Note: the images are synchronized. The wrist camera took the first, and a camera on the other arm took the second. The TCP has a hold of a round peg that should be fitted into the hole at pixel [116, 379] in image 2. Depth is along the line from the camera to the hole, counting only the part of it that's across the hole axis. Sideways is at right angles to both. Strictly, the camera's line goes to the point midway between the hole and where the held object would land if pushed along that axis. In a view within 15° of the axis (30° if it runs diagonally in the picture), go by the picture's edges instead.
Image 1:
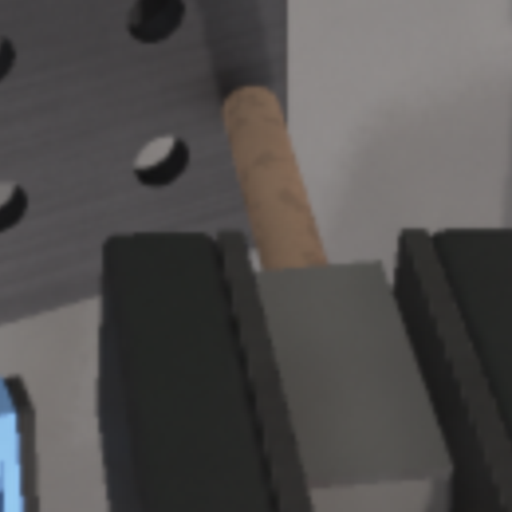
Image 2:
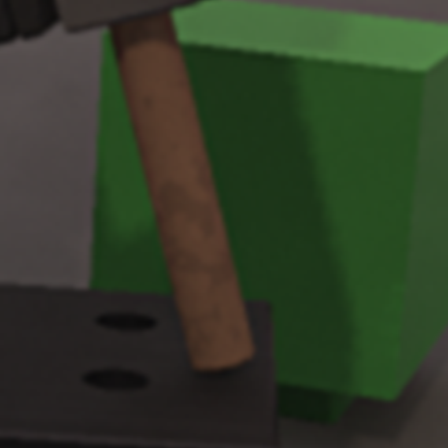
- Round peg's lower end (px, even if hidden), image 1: (250,108)
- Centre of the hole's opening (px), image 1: (162,162)
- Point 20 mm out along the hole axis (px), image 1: (245,276)
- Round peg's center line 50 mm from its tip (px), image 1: (344,442)
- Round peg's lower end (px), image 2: (224,362)
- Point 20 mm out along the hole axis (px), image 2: (127,171)
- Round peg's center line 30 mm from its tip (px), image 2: (148,58)
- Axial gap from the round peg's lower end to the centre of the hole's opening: 0.9 mm
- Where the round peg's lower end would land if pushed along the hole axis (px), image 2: (223,371)
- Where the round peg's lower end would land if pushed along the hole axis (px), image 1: (246,103)
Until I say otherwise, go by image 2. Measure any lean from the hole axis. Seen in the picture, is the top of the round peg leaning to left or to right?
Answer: left
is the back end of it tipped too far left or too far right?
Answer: left
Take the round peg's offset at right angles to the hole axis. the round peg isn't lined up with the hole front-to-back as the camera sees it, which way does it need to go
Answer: forward, toward the camera
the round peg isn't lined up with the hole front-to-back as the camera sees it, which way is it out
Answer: back, away from the camera
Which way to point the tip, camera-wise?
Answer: Away from the camera.
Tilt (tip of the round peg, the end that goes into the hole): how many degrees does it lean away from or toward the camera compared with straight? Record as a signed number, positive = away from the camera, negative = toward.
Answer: -3°
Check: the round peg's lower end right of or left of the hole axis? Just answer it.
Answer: Right
